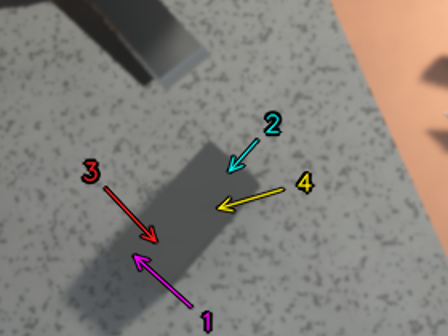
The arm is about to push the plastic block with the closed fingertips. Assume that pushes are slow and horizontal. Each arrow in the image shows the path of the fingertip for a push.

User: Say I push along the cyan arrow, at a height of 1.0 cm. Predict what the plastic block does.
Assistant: It slides along with almost no turn.
